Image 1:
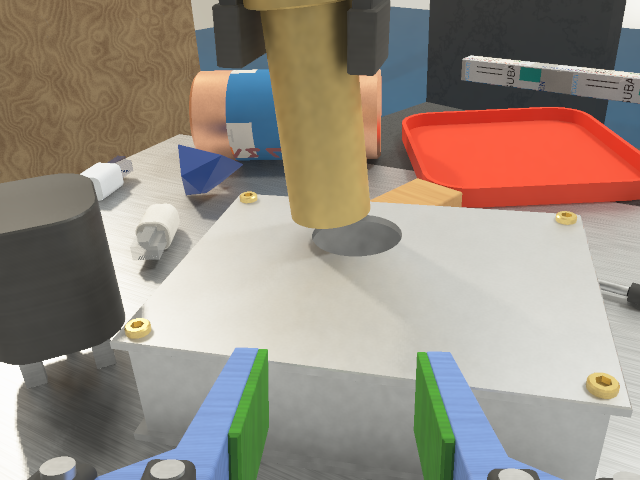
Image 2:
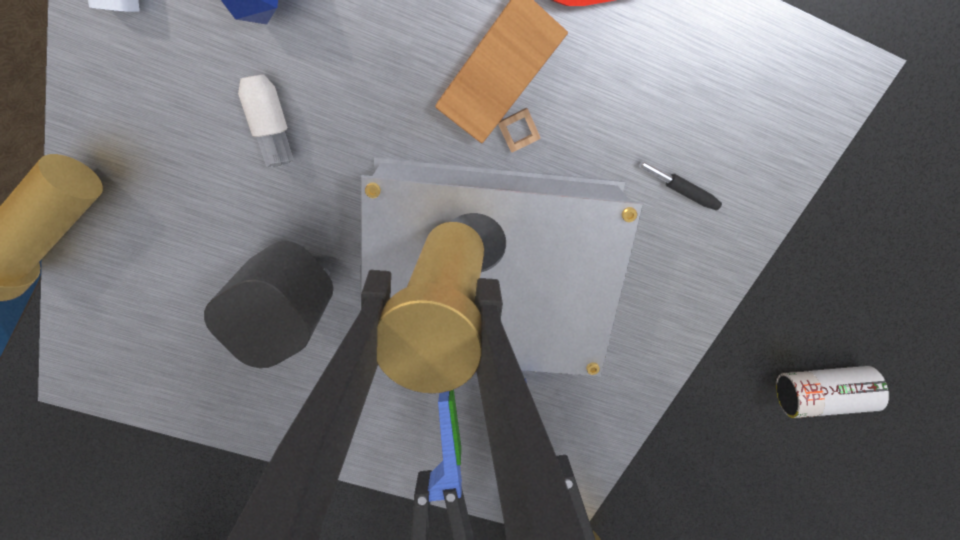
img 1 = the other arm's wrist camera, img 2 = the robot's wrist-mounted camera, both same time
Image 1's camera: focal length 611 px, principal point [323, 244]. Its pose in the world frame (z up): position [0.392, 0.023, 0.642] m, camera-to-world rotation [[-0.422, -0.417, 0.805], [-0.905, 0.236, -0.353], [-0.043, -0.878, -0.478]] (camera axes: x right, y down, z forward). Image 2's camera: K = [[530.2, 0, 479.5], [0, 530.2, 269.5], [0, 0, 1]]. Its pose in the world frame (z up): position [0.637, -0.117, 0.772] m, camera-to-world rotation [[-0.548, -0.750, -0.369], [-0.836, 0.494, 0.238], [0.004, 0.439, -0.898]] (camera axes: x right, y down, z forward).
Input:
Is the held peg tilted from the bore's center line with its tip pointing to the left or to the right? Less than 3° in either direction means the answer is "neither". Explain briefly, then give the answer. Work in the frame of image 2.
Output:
Tip at [454, 249]
50 mm back along its center line: [439, 304]
If it were straight, that would be at [448, 304]
The difference has a component of 9.8 px to the left
At about 2.73 px/mm, that's 9.8 / 2.73 = 3.6 mm
Its tail end leans asin(3.6 / 50) = 4° that way, so its tip points to the right
Answer: right
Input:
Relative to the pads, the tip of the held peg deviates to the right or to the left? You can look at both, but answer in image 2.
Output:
right
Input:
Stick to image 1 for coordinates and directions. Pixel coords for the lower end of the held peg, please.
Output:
[330, 210]
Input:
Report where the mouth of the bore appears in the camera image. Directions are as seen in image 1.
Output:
[356, 234]
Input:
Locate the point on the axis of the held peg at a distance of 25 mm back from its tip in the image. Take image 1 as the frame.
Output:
[322, 139]
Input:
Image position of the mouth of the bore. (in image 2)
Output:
[473, 243]
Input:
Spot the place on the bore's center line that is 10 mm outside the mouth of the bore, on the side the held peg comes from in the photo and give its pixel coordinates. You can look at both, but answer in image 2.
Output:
[473, 252]
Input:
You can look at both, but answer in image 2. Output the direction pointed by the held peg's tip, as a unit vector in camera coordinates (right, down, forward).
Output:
[0.07, -0.44, 0.90]
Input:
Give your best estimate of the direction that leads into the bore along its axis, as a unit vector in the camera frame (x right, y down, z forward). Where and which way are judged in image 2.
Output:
[0.00, -0.44, 0.90]
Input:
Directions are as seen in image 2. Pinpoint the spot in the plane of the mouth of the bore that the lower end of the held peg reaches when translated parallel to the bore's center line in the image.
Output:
[455, 242]
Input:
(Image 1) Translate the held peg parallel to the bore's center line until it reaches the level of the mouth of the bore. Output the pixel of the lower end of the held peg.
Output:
[331, 232]
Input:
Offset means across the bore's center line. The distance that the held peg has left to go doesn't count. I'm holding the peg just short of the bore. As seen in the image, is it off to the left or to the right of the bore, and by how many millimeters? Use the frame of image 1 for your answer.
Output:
To the left, 8.5 mm
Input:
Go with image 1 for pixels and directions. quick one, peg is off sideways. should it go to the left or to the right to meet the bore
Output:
to the right
